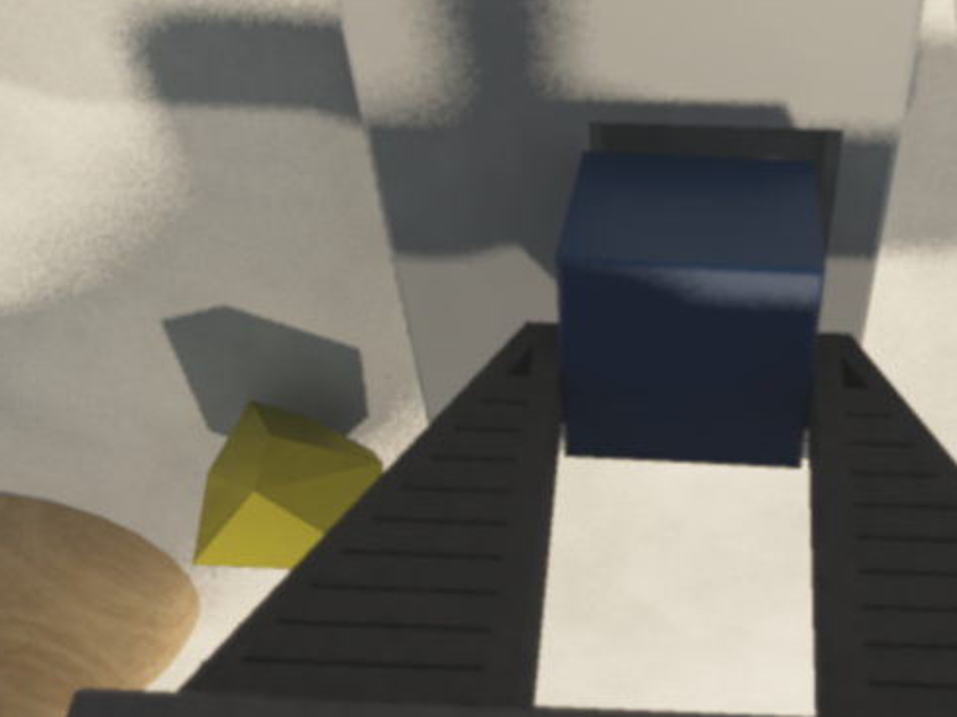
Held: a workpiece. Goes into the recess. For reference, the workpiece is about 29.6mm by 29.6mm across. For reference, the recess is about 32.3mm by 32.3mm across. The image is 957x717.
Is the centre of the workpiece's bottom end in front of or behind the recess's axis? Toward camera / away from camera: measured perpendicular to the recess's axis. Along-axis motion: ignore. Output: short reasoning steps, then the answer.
Leading end at (694, 251), recess at (711, 226)
Gap along the axis ≈ 2.4 mm
Pushed straight in, it lands at (694, 240)
Its miss has a component of 14.6 px away from the viewer
Scale that way ≈ 5.69 px/mm
Offset = 14.6 / 5.69 = 2.6 mm
Answer: behind
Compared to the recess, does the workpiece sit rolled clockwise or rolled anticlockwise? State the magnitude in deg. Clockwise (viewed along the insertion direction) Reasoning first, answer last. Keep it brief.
Across its leading end, its midline runs from (590, 246) to (798, 256)
Matched to the recess, that would run from (590, 247) to (798, 255)
So it's rolled about 0°
Answer: 0°
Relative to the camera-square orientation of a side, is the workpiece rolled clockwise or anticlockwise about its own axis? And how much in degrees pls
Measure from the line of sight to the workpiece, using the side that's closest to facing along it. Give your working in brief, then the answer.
Across its leading end, its midline runs from (590, 246) to (798, 256)
Square to the camera, that would run from (590, 244) to (797, 258)
So it's rolled about 1° anticlockwise
Answer: 1° anticlockwise
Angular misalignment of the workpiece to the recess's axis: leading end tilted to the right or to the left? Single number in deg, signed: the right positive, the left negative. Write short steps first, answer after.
Leading end at (694, 251)
20 mm back along its center line: (688, 337)
If it were straight, that would be at (690, 355)
The difference has a component of 2.5 px to the left
At about 8.18 px/mm, that's 2.5 / 8.18 = 0.3 mm
Its back end leans asin(0.3 / 20) = 1° that way, so its leading end points to the right
Answer: 1
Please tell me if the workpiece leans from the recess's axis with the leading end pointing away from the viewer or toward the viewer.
away
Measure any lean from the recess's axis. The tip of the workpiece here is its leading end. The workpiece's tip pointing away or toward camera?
away
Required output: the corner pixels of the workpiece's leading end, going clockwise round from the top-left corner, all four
(588, 153), (807, 162), (789, 340), (592, 330)
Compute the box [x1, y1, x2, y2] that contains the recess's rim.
[588, 121, 844, 316]
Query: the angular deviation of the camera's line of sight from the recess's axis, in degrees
38
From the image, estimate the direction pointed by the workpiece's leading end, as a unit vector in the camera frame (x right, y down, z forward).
[0.05, -0.56, 0.82]
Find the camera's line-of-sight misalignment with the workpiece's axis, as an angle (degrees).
31
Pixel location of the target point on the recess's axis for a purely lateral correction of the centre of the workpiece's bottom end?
(711, 237)
